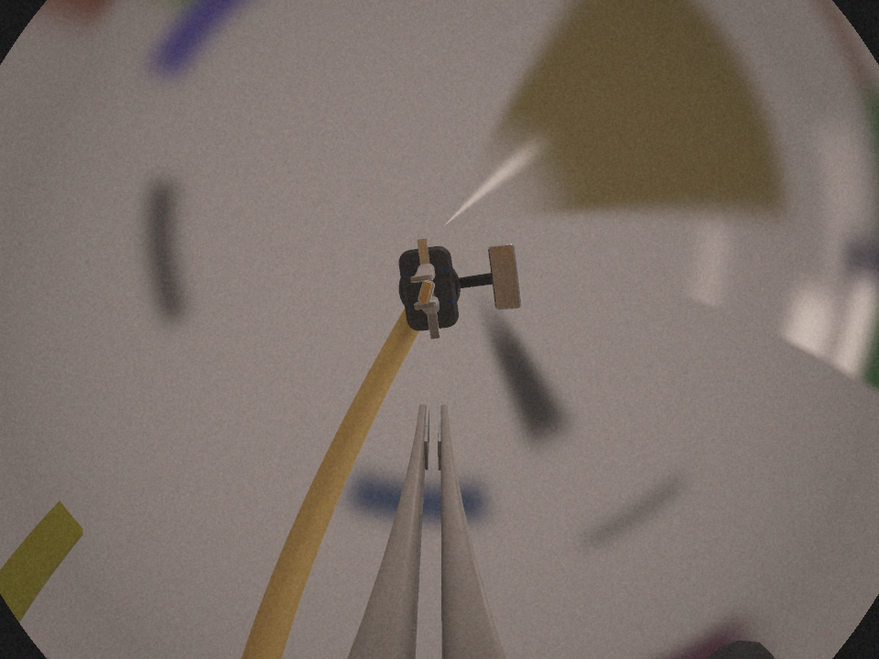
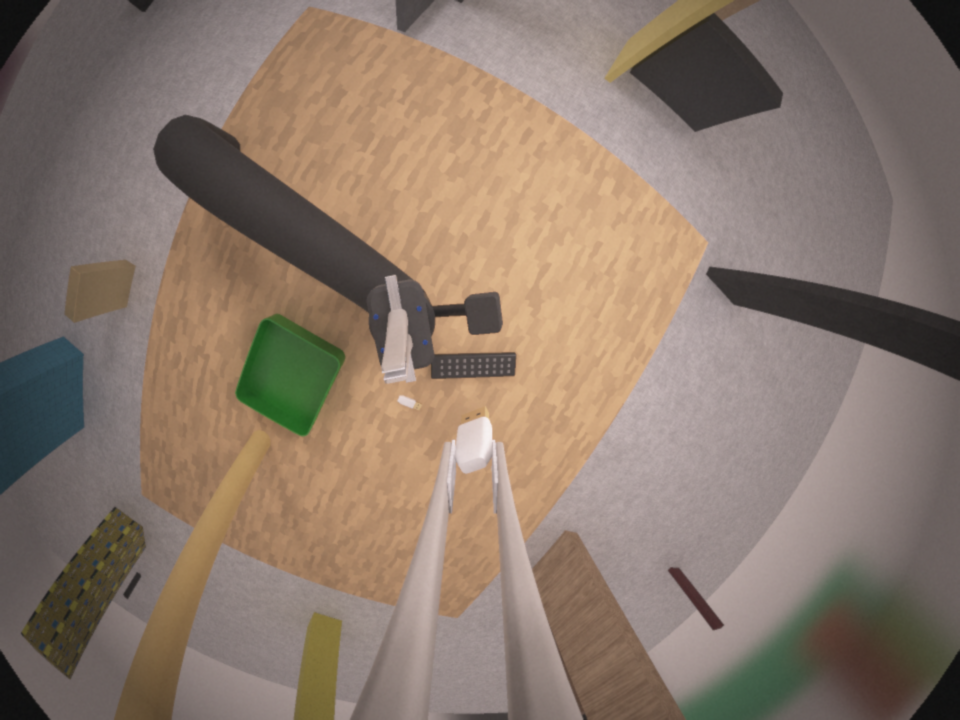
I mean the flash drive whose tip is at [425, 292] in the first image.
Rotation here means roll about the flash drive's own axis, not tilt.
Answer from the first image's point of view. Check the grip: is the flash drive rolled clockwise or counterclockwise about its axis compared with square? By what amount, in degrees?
24° clockwise

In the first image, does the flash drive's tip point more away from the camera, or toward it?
Toward
